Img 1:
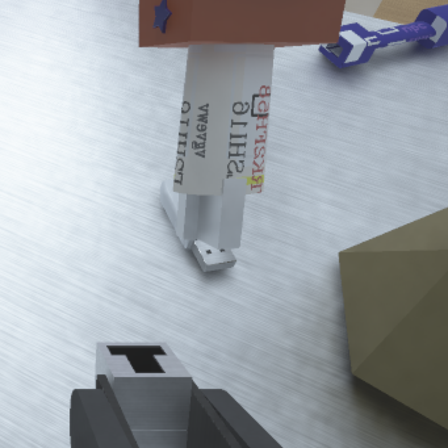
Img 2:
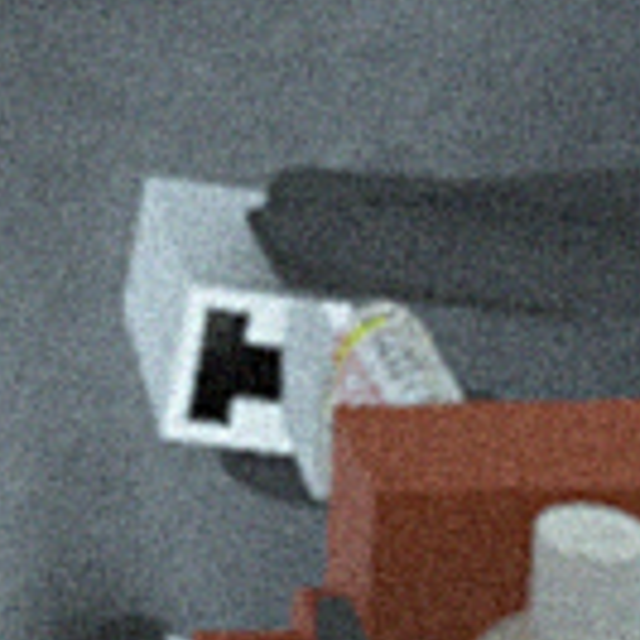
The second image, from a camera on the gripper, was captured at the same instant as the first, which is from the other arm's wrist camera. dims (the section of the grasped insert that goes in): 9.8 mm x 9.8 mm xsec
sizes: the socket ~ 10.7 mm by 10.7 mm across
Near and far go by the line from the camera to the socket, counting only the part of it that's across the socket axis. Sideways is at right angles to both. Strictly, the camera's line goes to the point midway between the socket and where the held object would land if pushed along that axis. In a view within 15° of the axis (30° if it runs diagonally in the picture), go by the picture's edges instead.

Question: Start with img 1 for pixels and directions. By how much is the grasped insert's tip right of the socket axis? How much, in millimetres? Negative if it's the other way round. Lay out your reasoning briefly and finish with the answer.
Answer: Tip at (213, 241), socket at (141, 358)
Gap along the axis ≈ 23.9 mm
Pushed straight in, it lands at (202, 359)
Its miss has a component of 61.0 px right
Scale that way ≈ 5.48 px/mm
Offset = 61.0 / 5.48 = 11.1 mm
=> 11.1
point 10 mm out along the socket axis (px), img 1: (144, 310)
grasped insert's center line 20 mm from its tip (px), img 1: (223, 134)
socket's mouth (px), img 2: (257, 372)
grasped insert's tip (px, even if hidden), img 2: (347, 360)
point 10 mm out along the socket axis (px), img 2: (278, 421)
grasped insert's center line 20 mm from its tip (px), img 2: (412, 481)
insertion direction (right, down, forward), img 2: [0.01, -0.25, 0.97]
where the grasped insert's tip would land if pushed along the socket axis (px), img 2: (286, 248)
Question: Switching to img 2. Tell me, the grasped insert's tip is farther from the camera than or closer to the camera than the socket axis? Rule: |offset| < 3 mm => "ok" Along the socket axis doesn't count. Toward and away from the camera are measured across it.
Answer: closer
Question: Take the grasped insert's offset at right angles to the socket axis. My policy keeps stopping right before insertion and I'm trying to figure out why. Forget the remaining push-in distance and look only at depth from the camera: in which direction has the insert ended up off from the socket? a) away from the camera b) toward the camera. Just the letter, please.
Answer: b
